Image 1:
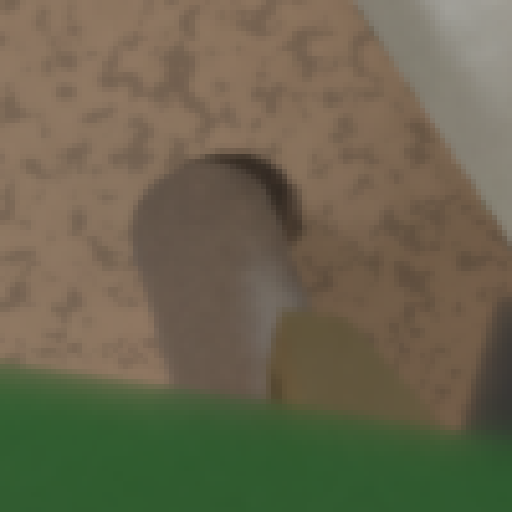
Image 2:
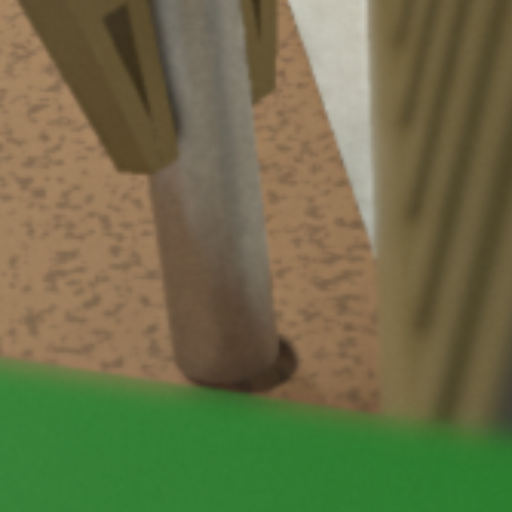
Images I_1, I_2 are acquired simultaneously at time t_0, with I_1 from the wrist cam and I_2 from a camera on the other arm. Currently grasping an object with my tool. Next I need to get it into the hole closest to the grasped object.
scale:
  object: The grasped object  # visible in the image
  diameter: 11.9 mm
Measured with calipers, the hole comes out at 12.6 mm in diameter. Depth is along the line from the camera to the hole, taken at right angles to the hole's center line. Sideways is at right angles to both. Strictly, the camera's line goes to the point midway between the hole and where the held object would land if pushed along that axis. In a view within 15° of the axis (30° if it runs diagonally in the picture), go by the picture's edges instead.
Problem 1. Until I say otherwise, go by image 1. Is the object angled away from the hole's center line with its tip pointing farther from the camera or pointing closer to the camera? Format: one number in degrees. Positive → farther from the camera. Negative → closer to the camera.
-1
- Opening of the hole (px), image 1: [223, 224]
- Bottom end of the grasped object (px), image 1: [202, 226]
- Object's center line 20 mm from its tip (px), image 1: [248, 364]
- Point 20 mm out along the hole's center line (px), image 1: [284, 350]
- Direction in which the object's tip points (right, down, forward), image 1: [-0.14, -0.58, 0.80]
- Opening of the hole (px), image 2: [240, 360]
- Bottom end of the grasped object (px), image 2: [226, 351]
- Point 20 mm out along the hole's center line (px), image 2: [233, 207]
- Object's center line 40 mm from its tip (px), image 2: [185, 37]
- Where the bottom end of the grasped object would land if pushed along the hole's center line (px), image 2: [226, 355]
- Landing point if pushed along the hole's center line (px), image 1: [200, 223]
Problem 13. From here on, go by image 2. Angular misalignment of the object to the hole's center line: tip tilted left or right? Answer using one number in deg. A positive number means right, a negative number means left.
4
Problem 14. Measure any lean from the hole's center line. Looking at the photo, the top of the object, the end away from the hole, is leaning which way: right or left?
left
